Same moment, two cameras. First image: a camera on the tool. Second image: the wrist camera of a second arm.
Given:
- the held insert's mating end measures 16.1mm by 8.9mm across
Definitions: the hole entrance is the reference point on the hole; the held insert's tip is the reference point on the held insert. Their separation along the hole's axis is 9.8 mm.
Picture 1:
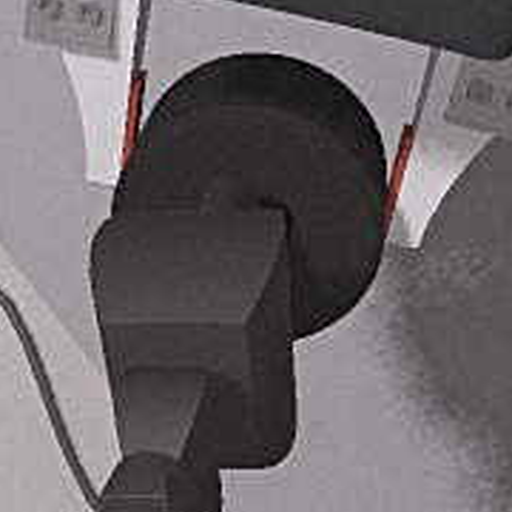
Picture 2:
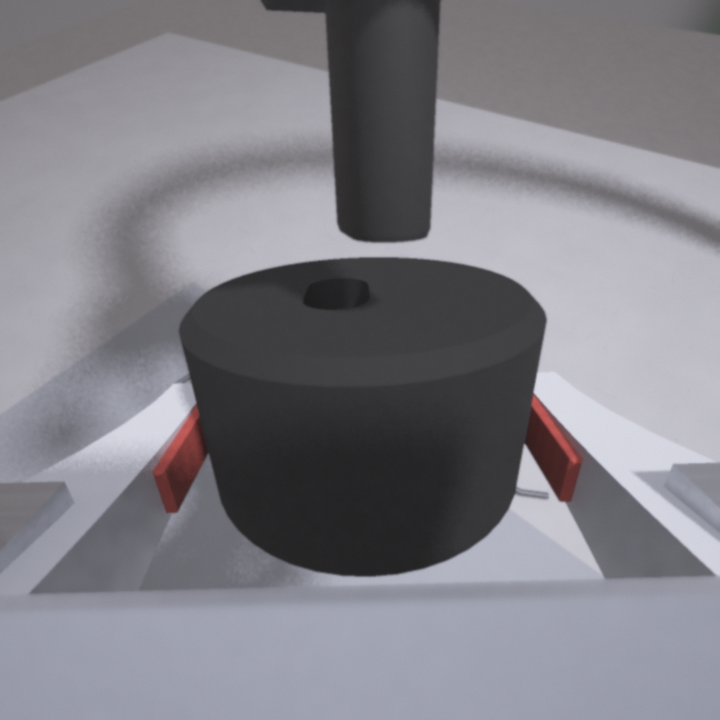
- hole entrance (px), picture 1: [264, 236]
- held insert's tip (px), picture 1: [233, 211]
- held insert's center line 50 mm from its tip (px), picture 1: [188, 382]
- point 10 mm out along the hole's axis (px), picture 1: [258, 263]
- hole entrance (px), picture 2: [337, 292]
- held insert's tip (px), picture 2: [380, 232]
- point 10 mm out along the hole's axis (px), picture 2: [333, 222]
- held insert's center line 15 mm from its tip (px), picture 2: [378, 80]
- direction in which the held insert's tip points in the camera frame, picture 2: [0.03, 0.90, 0.43]
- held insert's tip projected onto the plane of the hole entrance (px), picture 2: [381, 310]
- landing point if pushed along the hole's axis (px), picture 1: [240, 186]

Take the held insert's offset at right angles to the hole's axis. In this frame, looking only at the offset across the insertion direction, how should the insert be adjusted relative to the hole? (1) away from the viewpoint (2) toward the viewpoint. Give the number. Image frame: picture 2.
1

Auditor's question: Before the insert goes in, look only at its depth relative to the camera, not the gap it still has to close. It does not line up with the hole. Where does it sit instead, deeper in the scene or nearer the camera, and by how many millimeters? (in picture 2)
Nearer the camera, 10 mm

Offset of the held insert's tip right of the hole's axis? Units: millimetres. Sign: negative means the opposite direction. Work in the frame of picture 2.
6

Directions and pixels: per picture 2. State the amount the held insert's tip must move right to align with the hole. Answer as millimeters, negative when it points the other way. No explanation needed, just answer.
-6

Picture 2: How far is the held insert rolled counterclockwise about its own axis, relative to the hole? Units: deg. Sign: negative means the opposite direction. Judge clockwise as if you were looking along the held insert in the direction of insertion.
14

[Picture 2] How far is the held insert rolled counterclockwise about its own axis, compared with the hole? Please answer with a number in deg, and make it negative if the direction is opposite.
14
